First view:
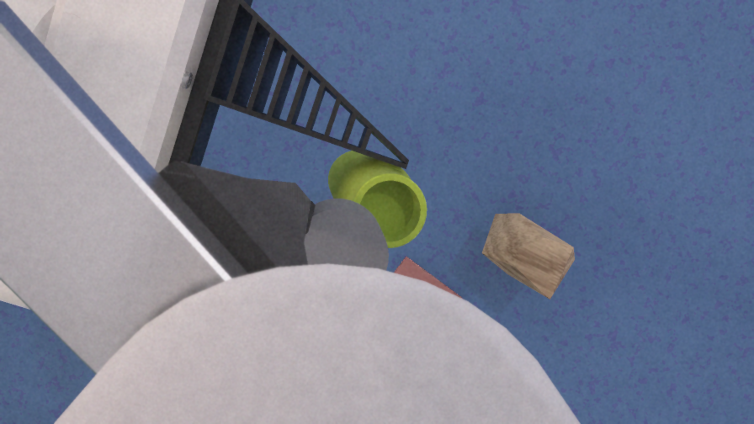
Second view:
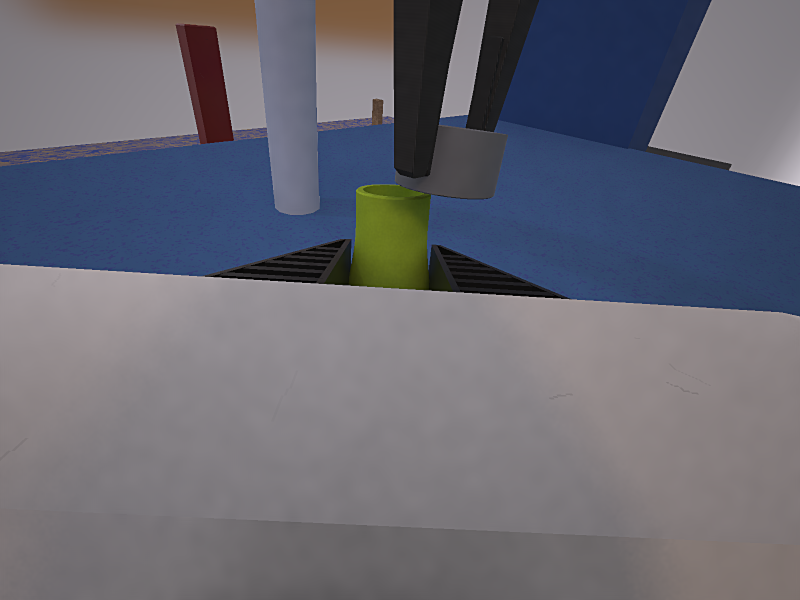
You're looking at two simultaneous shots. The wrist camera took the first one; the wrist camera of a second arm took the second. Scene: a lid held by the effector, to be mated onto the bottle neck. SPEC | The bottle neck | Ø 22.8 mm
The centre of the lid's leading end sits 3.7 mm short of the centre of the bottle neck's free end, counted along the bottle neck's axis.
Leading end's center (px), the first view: (337, 243)
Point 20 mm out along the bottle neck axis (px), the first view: (400, 221)
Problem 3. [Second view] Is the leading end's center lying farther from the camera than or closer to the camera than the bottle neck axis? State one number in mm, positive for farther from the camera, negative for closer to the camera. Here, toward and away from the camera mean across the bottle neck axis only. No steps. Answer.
-12
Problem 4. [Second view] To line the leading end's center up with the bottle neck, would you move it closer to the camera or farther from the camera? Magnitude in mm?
Farther, 12 mm
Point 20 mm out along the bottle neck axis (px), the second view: (397, 117)
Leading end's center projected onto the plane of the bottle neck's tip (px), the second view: (442, 201)
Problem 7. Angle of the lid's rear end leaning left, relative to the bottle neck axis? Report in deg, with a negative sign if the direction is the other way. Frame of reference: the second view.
-4
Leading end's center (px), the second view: (443, 187)
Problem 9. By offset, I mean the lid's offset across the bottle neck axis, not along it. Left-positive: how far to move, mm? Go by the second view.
14 mm
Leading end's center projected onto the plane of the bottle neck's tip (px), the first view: (336, 240)
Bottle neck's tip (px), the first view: (390, 211)
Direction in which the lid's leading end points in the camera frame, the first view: [-0.09, -0.22, 0.97]
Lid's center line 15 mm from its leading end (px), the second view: (454, 127)
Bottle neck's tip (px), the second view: (393, 190)
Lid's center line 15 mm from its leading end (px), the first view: (339, 257)
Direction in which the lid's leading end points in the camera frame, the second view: [-0.12, 0.90, 0.43]
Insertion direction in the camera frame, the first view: [-0.12, -0.16, 0.98]
